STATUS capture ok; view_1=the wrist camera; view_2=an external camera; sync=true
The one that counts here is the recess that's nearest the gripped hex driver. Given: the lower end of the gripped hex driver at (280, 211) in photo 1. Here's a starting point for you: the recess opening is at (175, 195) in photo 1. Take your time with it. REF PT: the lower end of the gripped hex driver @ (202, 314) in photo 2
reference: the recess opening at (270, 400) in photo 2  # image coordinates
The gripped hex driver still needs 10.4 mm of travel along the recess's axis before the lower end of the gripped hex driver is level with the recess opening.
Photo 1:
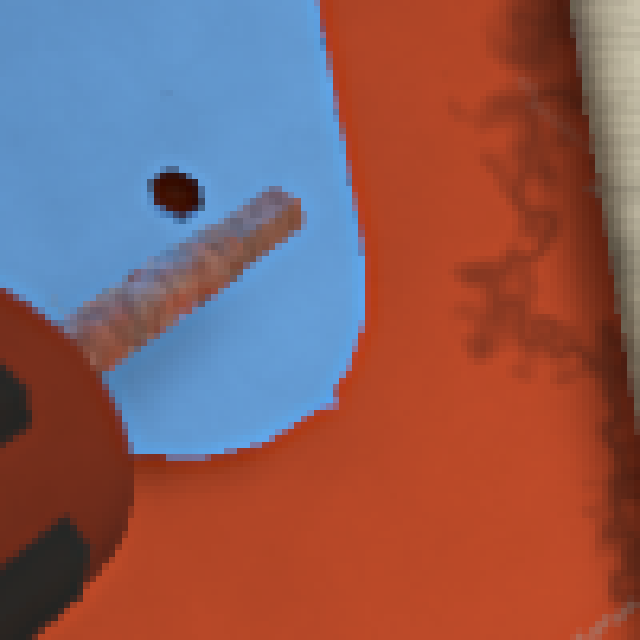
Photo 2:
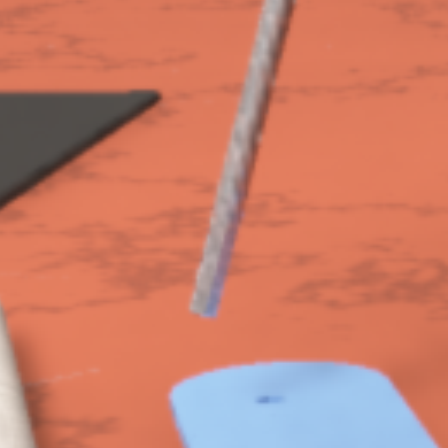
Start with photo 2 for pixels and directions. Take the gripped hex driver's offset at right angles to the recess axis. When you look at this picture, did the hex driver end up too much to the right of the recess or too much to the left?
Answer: left
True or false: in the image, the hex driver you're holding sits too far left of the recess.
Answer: True
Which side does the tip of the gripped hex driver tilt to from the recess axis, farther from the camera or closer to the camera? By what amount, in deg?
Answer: closer, 3°
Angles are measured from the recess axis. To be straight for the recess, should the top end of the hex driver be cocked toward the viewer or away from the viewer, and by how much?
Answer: Toward the viewer, 3°
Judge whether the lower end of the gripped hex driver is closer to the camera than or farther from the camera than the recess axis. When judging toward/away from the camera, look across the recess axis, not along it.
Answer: closer
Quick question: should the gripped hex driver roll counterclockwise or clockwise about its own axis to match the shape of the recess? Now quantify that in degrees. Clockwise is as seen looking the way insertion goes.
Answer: Hard to tell from this view: probably between 11° clockwise and 18° counterclockwise. A closer look or another angle would help.
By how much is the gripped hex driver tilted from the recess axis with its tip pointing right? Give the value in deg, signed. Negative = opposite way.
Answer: -17
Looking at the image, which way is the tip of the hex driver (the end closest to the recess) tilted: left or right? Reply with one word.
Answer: left
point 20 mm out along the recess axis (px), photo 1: (146, 269)
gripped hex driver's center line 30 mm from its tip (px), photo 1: (65, 358)
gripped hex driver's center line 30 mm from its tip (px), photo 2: (269, 45)
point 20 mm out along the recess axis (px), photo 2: (259, 222)
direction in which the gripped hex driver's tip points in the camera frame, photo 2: [-0.27, 0.95, 0.13]
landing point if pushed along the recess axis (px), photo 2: (208, 406)
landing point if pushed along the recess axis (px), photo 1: (288, 177)
